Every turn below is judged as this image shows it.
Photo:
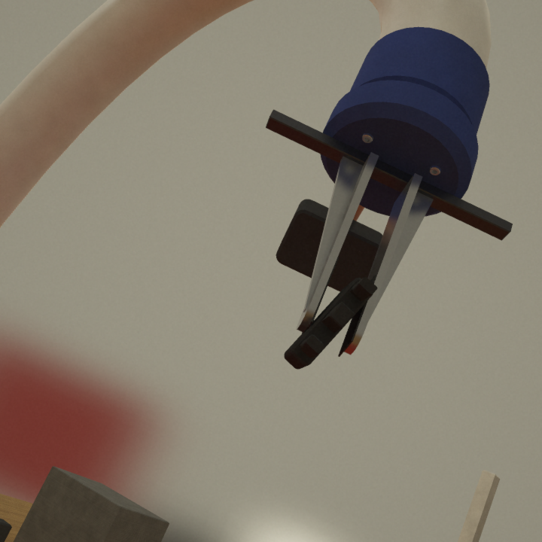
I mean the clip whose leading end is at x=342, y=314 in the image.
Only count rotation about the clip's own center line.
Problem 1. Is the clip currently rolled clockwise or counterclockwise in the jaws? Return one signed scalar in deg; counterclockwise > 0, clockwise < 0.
-18.0
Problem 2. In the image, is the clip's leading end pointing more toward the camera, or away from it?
toward
